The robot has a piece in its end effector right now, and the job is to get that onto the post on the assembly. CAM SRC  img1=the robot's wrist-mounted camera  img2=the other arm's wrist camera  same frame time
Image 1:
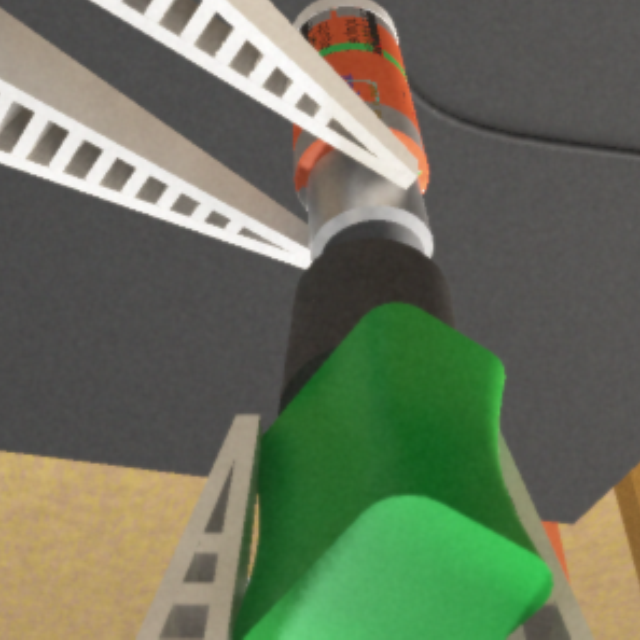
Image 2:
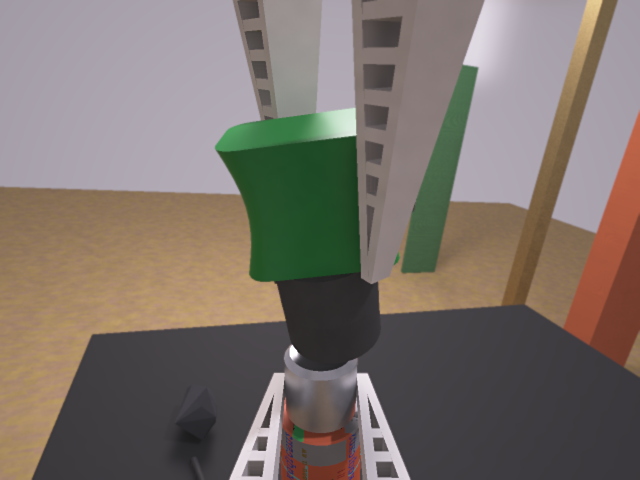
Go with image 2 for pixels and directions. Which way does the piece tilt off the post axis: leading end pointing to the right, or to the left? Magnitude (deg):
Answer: 7° right

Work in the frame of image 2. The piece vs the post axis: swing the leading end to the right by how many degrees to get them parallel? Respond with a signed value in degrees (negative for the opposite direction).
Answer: -7

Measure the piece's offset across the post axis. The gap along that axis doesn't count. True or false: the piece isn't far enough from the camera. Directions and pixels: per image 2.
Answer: False

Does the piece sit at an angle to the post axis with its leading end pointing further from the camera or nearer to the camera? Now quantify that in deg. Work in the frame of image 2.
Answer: 12° further

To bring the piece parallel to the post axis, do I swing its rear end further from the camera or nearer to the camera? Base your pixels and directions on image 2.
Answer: Further

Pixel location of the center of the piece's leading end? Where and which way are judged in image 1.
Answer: (372, 305)

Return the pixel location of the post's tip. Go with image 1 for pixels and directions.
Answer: (372, 259)

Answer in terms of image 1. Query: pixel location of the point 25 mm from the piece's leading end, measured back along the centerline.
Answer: (374, 389)

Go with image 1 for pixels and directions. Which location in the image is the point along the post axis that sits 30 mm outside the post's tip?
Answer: (389, 379)

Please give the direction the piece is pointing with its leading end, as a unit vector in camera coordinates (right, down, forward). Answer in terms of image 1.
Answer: [0.01, -0.38, 0.92]

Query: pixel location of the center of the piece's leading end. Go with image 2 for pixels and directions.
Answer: (334, 328)

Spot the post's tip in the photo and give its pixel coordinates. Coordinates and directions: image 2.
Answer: (320, 351)

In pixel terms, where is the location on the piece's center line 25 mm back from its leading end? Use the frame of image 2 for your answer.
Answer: (326, 269)

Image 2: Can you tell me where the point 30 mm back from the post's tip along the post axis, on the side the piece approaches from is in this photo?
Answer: (321, 272)

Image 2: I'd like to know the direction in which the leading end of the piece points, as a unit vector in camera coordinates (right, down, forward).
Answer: [0.13, 0.85, 0.51]

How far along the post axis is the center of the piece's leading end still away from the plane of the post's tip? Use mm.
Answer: 8 mm

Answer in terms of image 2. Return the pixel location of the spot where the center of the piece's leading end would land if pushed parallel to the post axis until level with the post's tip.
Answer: (334, 346)

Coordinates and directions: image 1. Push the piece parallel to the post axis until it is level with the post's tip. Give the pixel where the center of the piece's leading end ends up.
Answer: (369, 278)
